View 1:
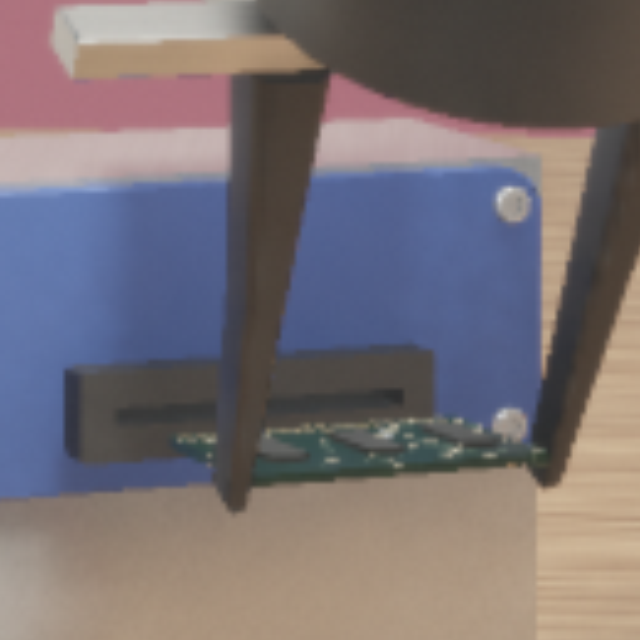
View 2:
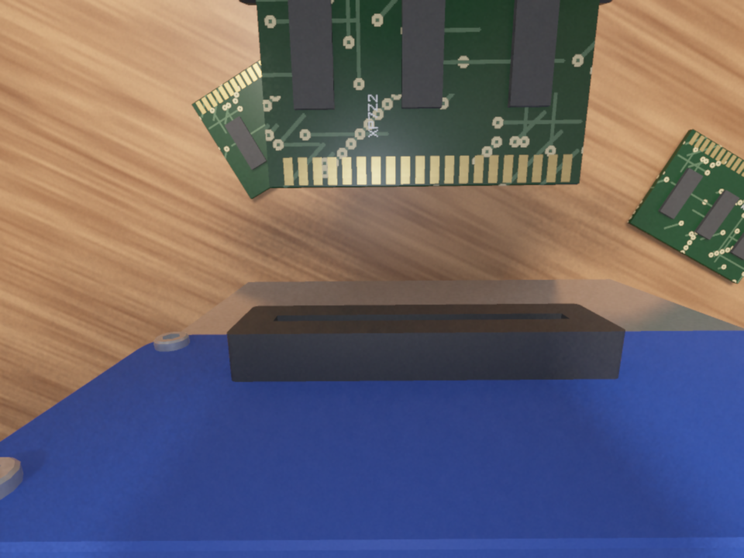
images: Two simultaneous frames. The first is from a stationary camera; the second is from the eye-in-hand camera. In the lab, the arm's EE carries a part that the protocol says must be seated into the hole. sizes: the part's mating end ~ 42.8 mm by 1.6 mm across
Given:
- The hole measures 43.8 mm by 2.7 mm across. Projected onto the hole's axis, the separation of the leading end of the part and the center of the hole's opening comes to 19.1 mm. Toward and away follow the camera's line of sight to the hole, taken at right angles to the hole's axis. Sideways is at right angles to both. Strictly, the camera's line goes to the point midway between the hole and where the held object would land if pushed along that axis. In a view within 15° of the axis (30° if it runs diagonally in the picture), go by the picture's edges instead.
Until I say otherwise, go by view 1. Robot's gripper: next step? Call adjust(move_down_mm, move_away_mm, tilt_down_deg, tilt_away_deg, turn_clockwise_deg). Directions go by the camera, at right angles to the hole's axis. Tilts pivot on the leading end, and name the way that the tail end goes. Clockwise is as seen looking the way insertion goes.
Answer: adjust(-0.2, 0.0, 0, 0, 0)
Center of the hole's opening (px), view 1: (261, 407)
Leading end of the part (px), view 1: (312, 431)
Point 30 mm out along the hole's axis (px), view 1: (343, 443)
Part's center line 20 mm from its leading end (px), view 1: (370, 455)
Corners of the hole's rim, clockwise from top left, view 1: (116, 408), (403, 387), (403, 406), (116, 427)
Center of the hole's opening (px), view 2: (420, 317)
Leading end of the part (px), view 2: (423, 186)
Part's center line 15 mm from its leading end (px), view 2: (425, 68)
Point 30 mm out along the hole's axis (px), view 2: (425, 102)
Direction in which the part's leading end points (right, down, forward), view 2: [0.01, 0.97, 0.23]
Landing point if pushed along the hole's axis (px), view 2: (420, 316)
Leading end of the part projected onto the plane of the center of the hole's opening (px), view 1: (261, 408)
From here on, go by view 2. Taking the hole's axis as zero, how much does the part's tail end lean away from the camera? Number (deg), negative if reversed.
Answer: 0
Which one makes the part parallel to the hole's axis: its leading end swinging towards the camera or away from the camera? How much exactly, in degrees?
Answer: 0°
